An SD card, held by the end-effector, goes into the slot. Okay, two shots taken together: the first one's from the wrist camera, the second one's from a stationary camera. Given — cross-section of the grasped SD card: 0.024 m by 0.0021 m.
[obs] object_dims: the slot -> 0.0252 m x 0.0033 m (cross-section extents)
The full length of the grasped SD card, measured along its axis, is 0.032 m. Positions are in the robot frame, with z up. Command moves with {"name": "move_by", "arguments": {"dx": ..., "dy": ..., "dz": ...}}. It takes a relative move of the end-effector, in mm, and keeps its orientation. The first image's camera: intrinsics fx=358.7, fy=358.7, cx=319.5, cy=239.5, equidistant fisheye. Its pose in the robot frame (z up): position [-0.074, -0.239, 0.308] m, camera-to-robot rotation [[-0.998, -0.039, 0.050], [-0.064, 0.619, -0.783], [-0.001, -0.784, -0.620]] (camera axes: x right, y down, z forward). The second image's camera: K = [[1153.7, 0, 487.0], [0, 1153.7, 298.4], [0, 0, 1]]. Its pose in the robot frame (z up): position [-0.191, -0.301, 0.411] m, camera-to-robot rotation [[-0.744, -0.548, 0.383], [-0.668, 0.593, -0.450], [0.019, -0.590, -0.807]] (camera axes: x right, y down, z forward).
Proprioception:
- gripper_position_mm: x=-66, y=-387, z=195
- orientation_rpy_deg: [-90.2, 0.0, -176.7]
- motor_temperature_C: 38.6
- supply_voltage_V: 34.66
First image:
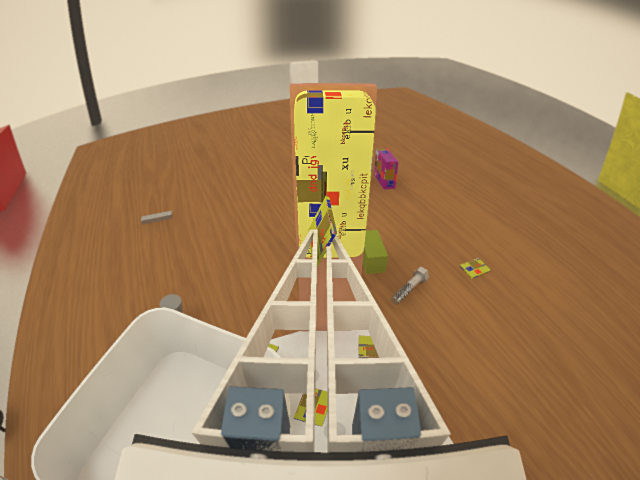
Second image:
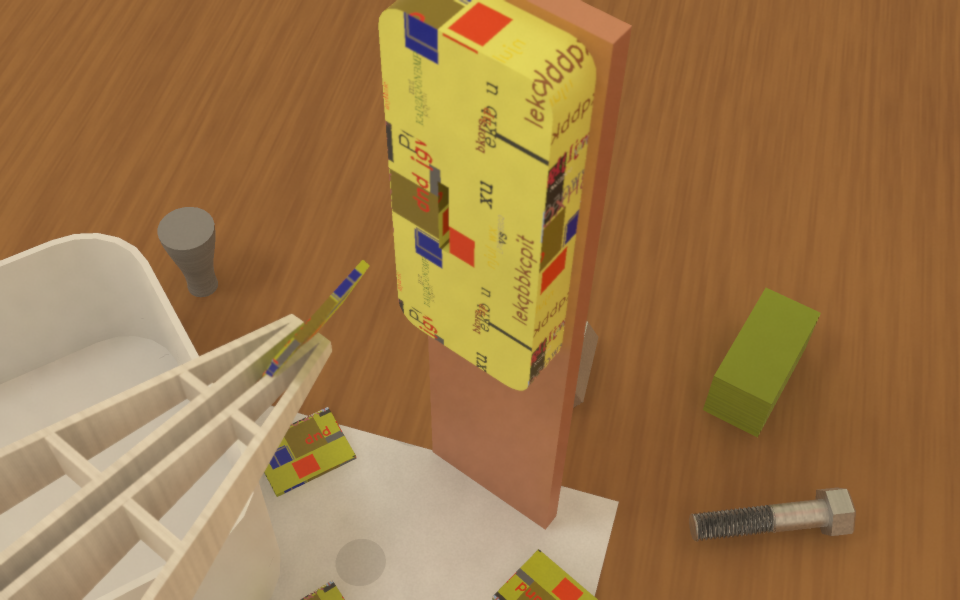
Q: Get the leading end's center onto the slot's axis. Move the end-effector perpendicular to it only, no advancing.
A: {"name": "move_by", "arguments": {"dx": -4, "dy": 0, "dz": -1}}
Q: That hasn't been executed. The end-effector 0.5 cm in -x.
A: {"name": "move_by", "arguments": {"dx": -5, "dy": 0, "dz": 0}}
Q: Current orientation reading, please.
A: [-90.2, 0.0, -176.7]
